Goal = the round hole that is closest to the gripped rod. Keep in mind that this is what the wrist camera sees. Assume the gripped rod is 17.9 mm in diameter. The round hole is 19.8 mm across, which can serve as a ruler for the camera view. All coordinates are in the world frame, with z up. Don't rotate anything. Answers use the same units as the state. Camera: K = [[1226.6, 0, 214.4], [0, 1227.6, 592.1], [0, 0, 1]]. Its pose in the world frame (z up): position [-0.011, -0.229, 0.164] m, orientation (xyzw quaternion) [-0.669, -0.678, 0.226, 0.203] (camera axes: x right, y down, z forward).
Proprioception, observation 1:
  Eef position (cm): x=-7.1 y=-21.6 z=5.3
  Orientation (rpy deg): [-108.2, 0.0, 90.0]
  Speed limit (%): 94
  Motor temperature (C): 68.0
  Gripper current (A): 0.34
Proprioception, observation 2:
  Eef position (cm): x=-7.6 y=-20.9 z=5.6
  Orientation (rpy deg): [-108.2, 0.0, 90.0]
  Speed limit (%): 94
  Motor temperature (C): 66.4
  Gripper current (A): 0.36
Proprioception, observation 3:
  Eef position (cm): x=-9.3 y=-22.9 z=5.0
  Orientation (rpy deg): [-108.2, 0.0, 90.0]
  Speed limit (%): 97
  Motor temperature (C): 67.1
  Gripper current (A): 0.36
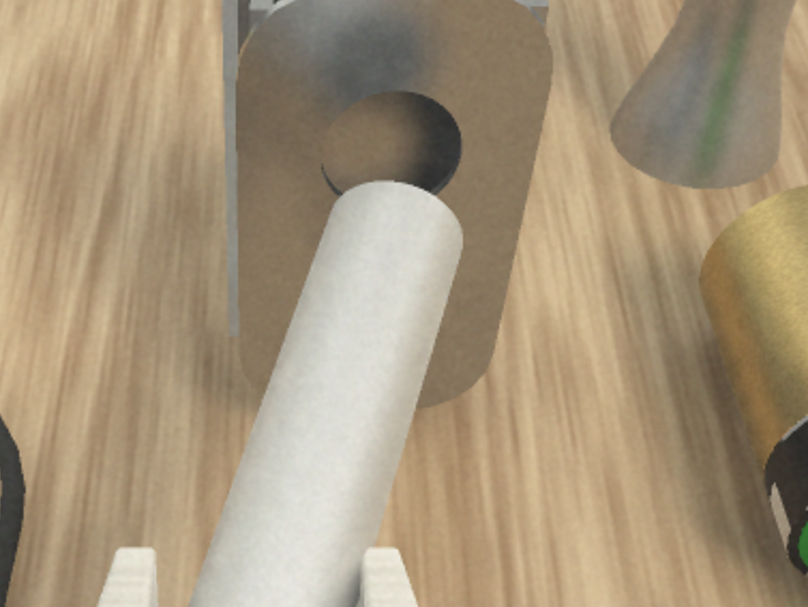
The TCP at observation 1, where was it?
x=-7.1 y=-21.6 z=5.3

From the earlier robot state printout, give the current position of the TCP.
x=-9.3 y=-22.9 z=5.0
